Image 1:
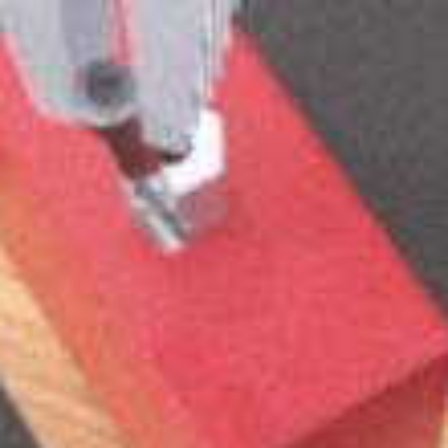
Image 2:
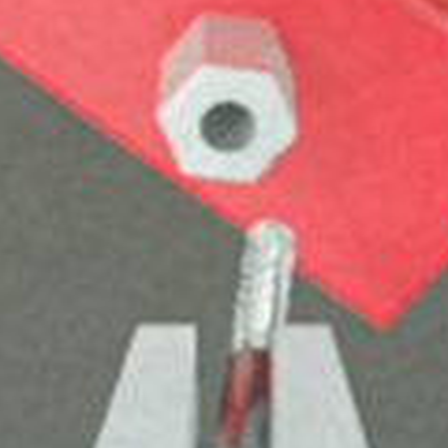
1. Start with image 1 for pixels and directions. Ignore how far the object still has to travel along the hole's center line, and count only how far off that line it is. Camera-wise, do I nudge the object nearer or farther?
farther
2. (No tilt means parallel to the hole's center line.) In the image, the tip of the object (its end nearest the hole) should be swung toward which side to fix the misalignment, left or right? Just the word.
left
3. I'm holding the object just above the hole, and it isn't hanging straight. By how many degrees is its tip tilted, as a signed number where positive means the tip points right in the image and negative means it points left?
8°
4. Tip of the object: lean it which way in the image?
Left
